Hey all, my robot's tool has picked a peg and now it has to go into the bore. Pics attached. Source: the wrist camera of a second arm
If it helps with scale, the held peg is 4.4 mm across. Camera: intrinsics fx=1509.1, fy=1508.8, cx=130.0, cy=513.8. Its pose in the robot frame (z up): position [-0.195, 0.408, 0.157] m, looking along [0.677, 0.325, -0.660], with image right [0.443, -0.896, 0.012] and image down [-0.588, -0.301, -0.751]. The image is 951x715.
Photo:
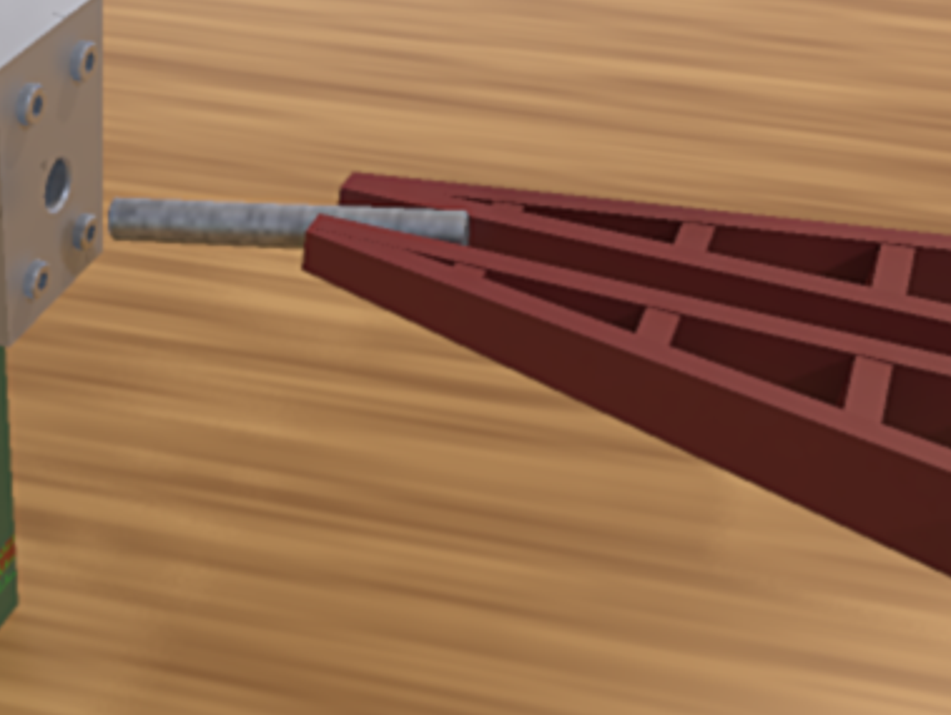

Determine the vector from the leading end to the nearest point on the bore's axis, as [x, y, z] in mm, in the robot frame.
[0.8, 0.0, 1.8]

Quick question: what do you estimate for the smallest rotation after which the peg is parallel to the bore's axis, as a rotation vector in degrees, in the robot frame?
[8, 0, -8]

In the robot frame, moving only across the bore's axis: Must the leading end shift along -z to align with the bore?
No

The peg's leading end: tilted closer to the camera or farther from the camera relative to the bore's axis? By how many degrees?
3° closer

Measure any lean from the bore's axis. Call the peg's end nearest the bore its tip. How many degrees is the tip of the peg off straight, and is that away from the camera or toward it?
3°, toward the camera

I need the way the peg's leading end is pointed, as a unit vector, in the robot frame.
[-0.14, 0.98, -0.14]

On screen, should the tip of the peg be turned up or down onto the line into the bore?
up

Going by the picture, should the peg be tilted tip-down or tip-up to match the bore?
tip-up

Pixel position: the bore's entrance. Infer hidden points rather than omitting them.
(58, 185)

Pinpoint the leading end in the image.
(114, 219)

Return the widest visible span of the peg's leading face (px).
43

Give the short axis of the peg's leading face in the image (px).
14

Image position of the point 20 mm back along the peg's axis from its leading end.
(303, 227)

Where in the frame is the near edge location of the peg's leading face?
(106, 217)

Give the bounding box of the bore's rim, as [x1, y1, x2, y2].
[46, 160, 70, 209]

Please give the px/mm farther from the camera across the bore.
4.1

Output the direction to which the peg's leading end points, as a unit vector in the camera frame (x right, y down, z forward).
[-0.94, -0.10, 0.31]

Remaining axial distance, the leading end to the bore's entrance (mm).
6.9 mm

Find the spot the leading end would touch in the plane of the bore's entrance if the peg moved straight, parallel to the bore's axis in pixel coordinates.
(55, 203)
